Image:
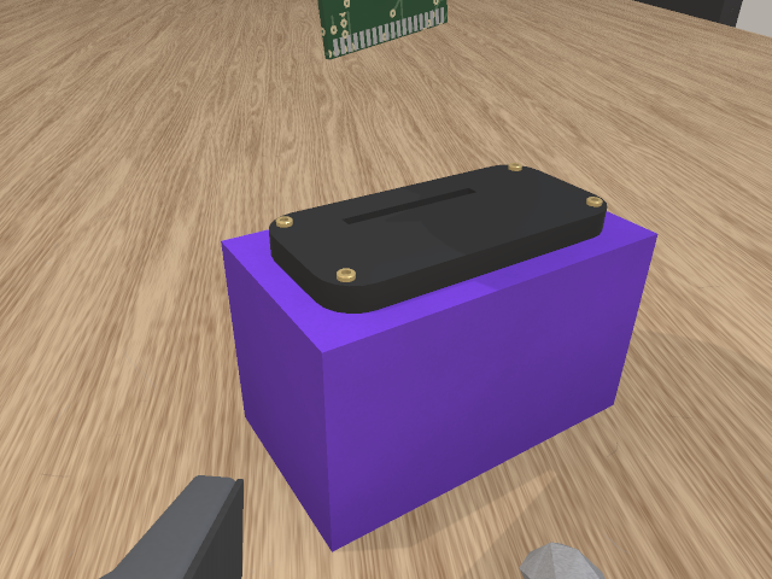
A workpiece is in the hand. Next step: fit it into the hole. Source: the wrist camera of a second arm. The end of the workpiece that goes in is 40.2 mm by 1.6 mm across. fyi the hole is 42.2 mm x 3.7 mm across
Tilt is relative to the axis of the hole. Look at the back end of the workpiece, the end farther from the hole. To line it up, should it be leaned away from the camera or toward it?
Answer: Away
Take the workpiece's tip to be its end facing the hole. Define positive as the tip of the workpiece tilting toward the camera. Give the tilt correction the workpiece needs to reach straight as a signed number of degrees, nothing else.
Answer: 3
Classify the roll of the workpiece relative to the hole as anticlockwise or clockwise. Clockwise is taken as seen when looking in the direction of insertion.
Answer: anticlockwise
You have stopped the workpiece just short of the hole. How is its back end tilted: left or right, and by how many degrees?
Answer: Left, 5°
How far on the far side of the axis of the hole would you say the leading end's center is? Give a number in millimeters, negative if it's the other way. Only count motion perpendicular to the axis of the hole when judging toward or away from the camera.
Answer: 0.6
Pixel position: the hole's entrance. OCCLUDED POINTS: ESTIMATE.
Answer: [412, 205]
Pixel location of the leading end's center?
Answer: [390, 39]
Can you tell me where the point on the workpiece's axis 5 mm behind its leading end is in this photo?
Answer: [389, 17]
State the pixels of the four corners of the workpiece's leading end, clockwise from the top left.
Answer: [325, 59], [442, 22], [447, 22], [330, 60]
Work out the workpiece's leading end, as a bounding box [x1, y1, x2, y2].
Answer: [325, 22, 447, 60]
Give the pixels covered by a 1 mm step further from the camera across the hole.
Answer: 1.5
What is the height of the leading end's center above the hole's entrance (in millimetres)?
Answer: 42.3 mm
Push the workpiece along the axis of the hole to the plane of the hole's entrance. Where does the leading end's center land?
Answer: [388, 203]
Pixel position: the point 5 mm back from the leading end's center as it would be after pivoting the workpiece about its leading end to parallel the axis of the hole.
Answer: [391, 17]
